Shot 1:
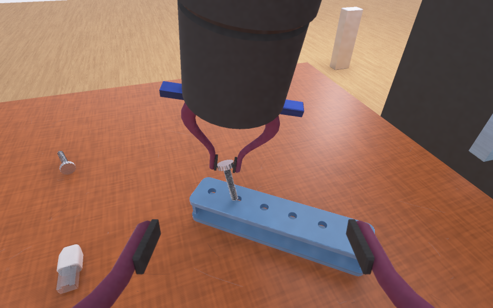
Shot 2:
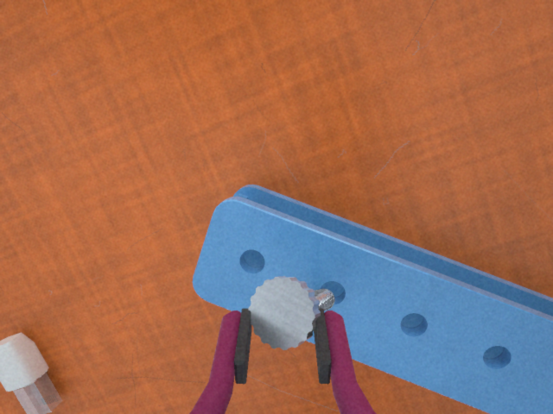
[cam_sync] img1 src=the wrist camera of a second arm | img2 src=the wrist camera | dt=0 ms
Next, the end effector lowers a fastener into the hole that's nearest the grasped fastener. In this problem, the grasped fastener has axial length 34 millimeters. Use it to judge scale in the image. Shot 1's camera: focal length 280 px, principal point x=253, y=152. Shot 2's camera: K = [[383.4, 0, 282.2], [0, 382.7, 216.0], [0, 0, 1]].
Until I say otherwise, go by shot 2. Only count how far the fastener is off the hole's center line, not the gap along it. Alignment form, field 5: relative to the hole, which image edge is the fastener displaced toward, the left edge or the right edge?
Left edge
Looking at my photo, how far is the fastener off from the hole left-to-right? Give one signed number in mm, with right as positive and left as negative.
-2.0 mm
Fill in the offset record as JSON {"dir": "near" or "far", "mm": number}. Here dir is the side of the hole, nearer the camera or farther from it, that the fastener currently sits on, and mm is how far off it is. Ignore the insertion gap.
{"dir": "far", "mm": 1.4}
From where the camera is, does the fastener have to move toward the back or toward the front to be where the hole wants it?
front
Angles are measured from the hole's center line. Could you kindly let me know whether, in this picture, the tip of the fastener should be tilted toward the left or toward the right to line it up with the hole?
The tip should be tilted toward the left.
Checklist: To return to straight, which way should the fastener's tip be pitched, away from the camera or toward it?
The tip should be pitched 20.7° toward the camera.
